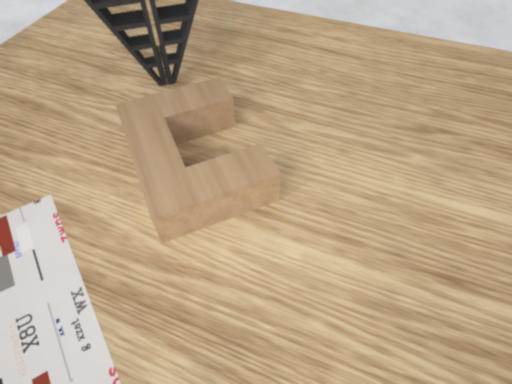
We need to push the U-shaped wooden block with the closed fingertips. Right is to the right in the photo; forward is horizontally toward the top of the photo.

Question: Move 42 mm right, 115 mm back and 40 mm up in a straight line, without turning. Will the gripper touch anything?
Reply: Yes
